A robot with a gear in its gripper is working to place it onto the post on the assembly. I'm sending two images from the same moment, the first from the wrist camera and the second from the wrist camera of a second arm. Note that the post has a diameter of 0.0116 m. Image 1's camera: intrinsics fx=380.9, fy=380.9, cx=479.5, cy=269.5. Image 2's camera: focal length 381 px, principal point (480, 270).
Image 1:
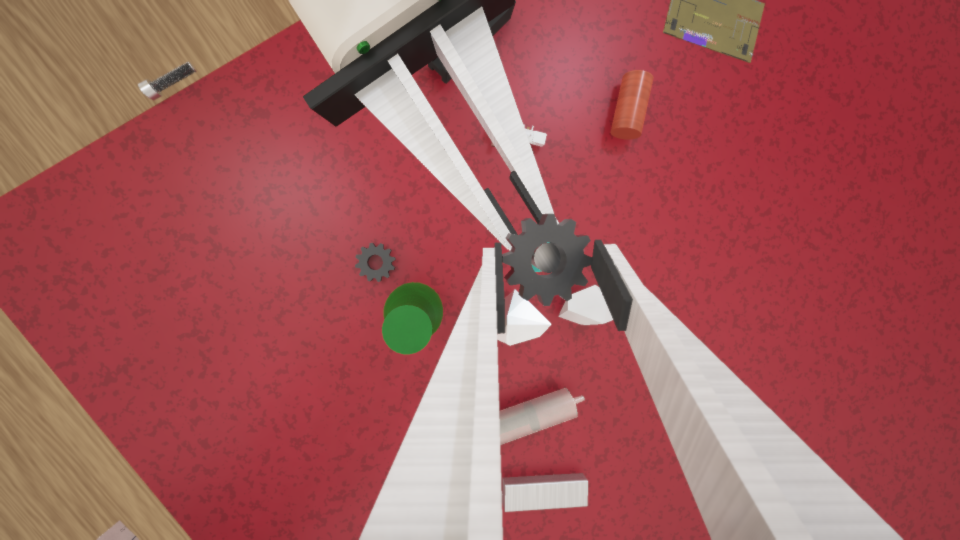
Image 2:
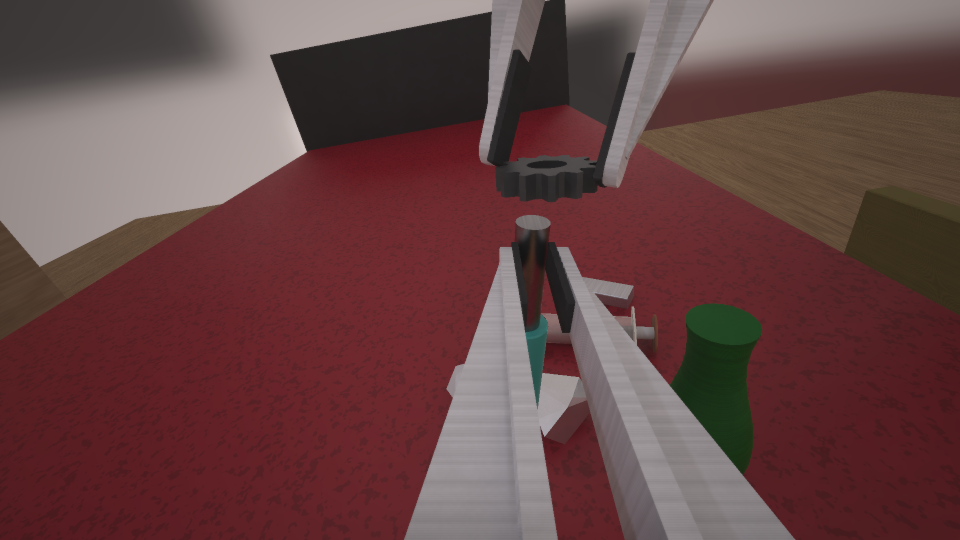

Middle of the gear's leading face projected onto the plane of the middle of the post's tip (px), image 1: (539, 256)
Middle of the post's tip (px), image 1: (549, 257)
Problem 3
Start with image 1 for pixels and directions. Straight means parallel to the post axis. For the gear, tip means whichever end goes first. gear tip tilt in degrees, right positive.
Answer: -7
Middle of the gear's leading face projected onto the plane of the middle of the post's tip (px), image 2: (542, 225)
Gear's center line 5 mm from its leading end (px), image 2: (546, 171)
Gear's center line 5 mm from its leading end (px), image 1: (547, 259)
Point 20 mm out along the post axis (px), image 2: (538, 162)
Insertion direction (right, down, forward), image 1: [0.04, -0.08, 1.00]
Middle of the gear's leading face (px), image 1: (543, 258)
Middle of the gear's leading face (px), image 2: (546, 187)
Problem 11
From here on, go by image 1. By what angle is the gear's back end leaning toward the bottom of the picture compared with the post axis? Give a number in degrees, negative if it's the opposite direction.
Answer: 3
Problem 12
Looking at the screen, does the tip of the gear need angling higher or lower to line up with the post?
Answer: Lower
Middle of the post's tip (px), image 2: (533, 222)
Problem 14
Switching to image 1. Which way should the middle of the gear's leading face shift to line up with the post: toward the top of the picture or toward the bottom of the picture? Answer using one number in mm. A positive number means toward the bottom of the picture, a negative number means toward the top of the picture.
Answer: 0.4
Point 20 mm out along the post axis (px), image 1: (557, 260)
